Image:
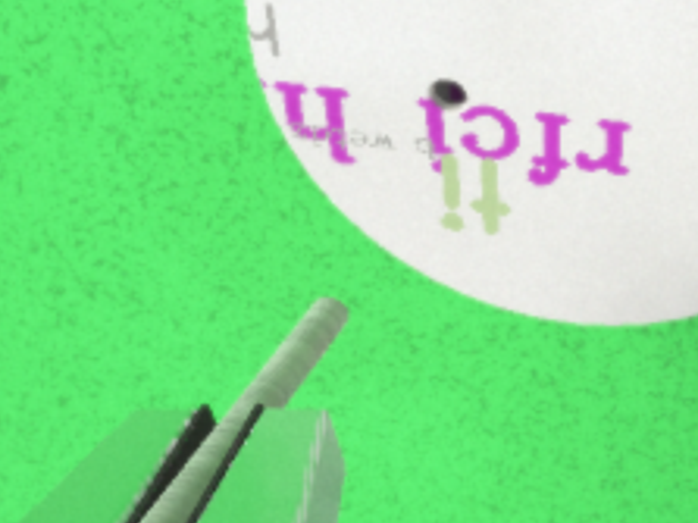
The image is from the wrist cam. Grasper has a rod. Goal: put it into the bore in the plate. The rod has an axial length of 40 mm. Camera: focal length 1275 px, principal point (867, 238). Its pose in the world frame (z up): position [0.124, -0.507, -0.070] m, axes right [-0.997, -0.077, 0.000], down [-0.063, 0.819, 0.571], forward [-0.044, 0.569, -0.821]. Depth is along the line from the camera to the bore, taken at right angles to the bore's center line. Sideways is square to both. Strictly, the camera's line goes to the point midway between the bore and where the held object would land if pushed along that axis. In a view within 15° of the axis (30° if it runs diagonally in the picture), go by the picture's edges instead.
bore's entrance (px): (448, 96)
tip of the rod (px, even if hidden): (332, 310)
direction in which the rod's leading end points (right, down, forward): [0.05, -0.49, 0.87]
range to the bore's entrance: 19.8 cm
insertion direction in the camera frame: [0.00, -0.57, 0.82]
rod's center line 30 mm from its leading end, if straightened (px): (224, 505)
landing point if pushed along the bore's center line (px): (451, 97)
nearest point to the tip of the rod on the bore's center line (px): (328, 309)

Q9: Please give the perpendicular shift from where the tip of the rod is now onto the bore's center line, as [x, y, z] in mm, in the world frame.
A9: [0.5, 0.0, 0.0]

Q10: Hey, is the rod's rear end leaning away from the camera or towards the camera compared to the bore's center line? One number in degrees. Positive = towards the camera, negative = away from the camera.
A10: 3

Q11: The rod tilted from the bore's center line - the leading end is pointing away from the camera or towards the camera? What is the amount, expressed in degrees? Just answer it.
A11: away, 3°

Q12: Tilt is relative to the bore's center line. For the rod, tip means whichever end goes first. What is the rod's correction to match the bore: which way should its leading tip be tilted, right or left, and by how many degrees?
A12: Left, 5 degrees

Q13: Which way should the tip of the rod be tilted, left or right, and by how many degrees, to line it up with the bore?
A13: Left, 5 degrees

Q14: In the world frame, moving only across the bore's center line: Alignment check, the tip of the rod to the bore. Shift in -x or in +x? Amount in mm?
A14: +x, 0.5 mm
